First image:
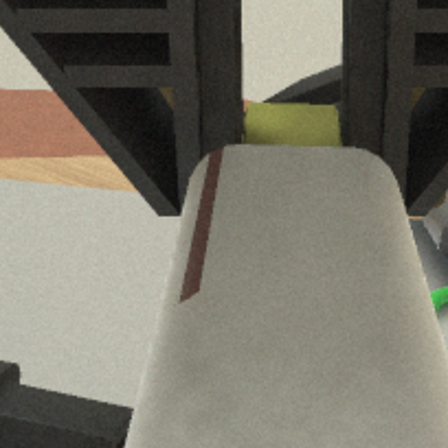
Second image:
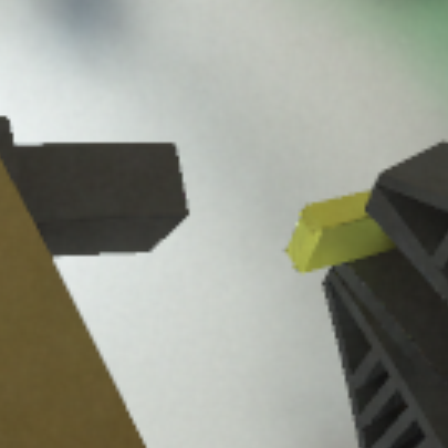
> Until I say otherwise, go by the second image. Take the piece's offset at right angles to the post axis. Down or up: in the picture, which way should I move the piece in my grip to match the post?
down

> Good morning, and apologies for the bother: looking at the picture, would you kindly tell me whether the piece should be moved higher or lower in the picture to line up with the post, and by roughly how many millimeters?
Lower, by 7 mm

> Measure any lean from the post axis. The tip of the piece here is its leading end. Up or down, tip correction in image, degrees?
Up 8.6°

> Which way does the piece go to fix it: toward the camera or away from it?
Toward the camera, 5 mm.

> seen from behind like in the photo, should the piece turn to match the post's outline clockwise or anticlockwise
anticlockwise

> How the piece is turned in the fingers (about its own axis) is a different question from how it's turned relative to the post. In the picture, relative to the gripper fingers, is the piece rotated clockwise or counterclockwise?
It's rotated clockwise.

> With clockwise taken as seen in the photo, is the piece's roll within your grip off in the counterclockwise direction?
No
